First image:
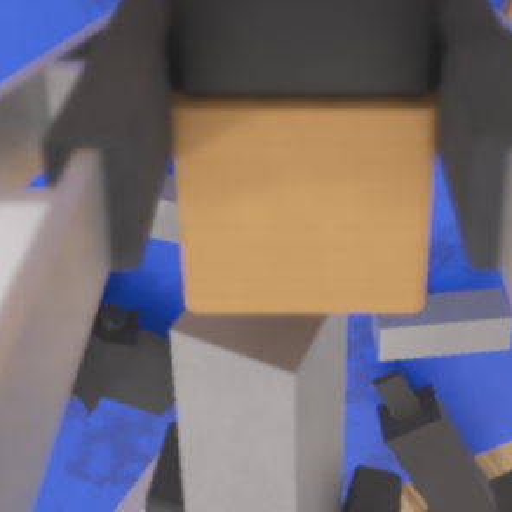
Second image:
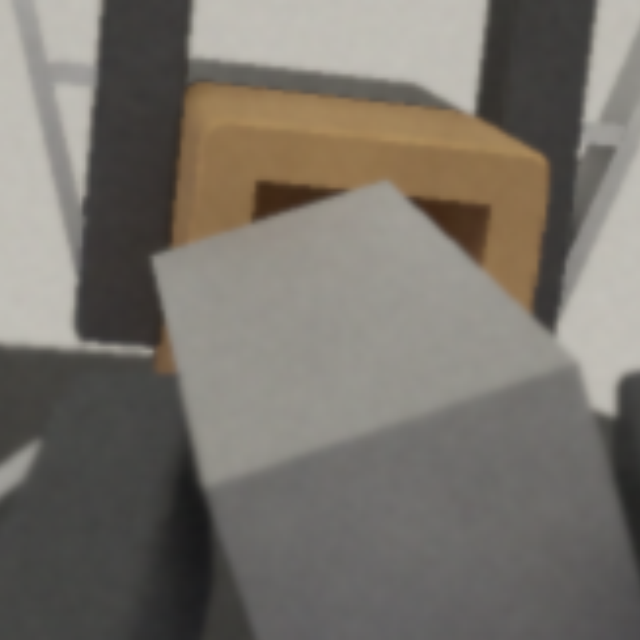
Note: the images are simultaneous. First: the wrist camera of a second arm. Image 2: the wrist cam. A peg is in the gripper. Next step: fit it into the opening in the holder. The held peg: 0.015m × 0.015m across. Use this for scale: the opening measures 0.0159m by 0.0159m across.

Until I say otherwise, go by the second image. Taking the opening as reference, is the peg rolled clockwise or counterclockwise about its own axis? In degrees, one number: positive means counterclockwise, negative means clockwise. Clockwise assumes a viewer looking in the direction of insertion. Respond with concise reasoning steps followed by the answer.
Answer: Across its leading end, its midline runs from (190, 370) to (420, 294)
Matched to the opening, that would run from (185, 321) to (424, 342)
So it's rolled about 24° counterclockwise
Answer: +24
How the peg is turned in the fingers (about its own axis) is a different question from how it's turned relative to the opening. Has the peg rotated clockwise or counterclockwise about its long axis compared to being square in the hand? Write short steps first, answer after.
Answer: Across its leading end, its midline runs from (190, 370) to (420, 294)
Square in the fingers, that would run from (184, 337) to (425, 327)
So it's rolled about 16° counterclockwise
Answer: Counterclockwise
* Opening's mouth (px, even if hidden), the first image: (304, 235)
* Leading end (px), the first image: (262, 303)
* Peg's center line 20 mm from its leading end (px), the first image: (265, 427)
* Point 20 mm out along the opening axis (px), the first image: (304, 369)
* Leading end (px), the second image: (306, 332)
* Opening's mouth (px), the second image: (360, 309)
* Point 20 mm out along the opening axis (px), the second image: (409, 380)
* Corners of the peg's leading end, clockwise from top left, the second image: (151, 256), (386, 180), (454, 404), (228, 480)
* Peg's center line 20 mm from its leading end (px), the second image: (349, 414)
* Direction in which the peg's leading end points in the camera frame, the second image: [-0.17, -0.25, 0.95]
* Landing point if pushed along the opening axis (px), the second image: (289, 300)
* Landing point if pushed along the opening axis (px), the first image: (260, 236)
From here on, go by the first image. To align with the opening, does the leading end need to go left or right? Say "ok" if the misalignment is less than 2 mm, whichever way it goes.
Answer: Right
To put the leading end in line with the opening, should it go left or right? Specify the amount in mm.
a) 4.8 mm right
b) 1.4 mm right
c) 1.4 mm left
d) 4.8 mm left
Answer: a
